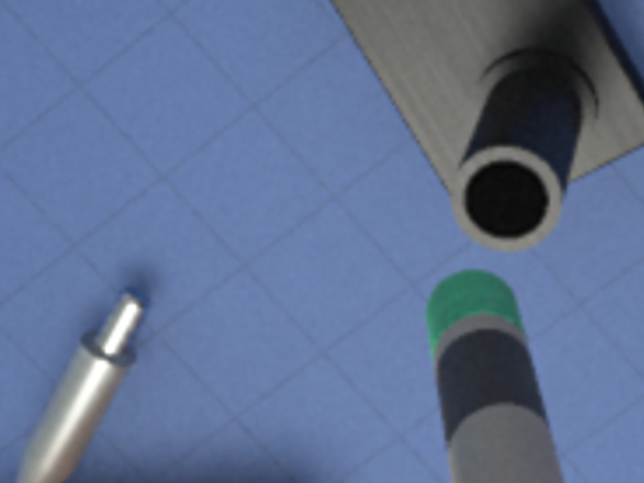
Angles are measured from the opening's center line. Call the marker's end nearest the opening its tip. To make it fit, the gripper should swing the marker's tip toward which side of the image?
Right
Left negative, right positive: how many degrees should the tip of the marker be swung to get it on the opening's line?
11°
